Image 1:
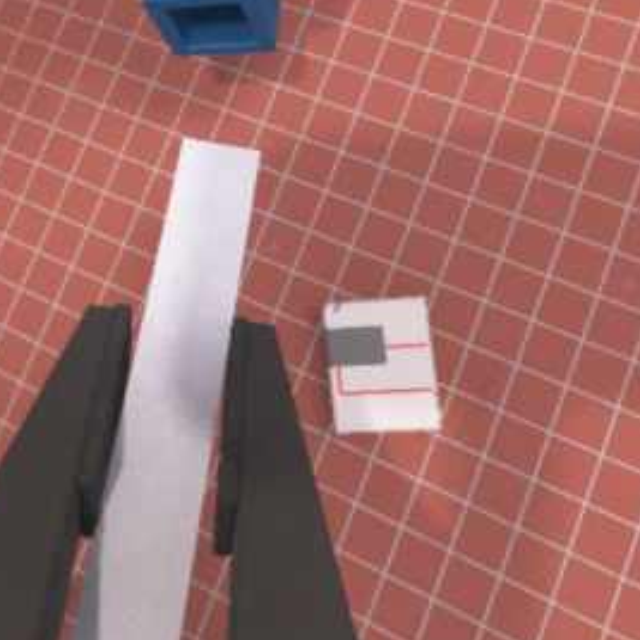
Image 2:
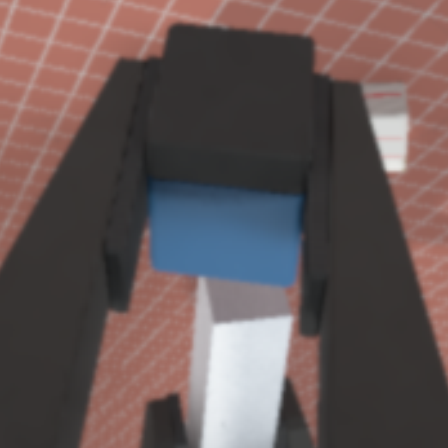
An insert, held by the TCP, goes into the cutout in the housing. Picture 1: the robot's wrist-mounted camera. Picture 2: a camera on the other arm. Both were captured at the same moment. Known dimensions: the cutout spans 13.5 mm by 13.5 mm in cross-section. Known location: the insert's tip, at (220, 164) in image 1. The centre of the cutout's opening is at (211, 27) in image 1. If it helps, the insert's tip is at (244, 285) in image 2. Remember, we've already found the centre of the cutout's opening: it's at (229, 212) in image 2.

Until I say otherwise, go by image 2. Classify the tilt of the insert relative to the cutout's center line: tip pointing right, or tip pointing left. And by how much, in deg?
right, 2°
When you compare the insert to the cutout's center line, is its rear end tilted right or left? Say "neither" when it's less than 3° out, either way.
neither
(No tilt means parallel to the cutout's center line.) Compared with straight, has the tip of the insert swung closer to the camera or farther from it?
farther
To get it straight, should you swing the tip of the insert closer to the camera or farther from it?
closer
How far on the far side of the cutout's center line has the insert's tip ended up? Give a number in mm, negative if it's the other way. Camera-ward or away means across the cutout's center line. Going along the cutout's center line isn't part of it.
4
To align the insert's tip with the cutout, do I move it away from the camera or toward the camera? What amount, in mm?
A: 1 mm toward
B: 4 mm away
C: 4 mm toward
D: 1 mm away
C
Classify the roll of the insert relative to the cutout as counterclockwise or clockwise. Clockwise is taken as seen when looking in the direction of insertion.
clockwise
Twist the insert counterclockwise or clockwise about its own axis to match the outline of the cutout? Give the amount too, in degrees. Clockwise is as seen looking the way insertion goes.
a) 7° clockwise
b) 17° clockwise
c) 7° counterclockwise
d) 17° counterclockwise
d
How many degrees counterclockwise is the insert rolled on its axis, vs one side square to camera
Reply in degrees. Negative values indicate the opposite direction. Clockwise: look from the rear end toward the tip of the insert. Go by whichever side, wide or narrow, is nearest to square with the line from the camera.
-18
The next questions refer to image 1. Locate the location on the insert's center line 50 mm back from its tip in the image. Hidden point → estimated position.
(160, 470)
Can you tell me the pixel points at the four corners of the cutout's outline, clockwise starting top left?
(164, 10), (239, 4), (257, 43), (187, 48)
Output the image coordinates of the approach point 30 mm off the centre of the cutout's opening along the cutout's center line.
(194, 184)
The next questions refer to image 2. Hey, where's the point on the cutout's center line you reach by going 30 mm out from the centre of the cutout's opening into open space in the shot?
(224, 322)
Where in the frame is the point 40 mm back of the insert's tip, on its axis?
(226, 442)
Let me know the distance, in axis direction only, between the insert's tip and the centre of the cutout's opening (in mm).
25 mm
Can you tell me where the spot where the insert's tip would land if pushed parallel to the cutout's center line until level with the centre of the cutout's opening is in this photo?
(251, 192)
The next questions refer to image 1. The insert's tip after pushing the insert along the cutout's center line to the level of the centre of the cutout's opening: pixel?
(232, 36)
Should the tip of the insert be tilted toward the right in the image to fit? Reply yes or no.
no
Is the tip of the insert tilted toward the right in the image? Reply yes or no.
yes
